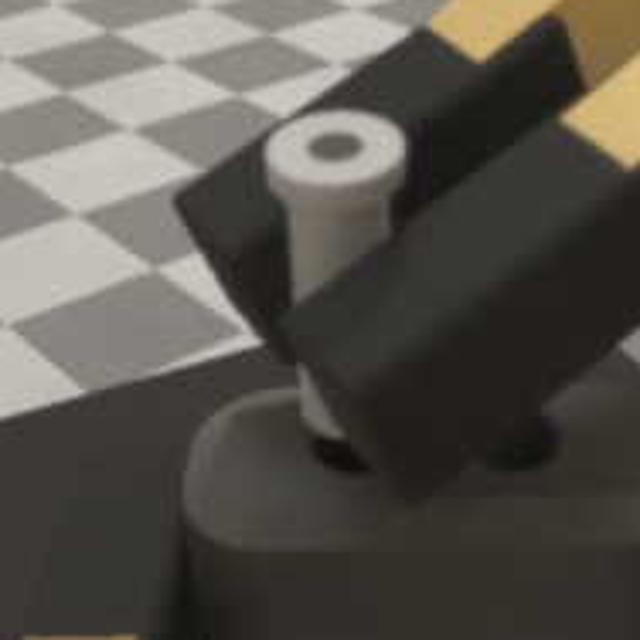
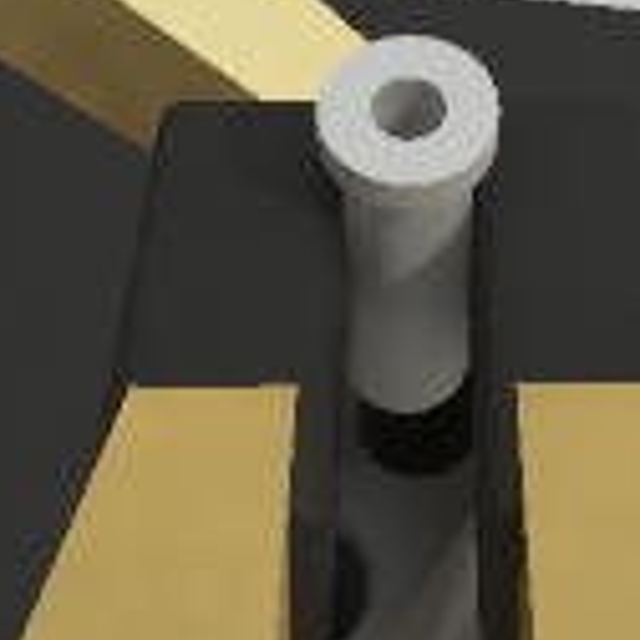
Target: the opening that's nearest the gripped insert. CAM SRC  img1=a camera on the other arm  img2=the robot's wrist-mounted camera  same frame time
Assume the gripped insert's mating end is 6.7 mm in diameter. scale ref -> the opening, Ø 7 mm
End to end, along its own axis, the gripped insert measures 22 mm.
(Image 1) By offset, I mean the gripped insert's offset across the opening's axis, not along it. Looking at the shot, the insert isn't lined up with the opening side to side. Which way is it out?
Left
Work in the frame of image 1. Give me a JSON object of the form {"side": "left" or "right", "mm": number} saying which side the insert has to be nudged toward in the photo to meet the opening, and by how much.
{"side": "right", "mm": 0.6}
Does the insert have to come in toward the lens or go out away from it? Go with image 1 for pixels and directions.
out
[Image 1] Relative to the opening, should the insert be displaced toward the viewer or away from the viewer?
Away from the viewer
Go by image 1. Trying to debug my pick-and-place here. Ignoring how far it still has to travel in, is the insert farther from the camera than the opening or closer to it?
Closer
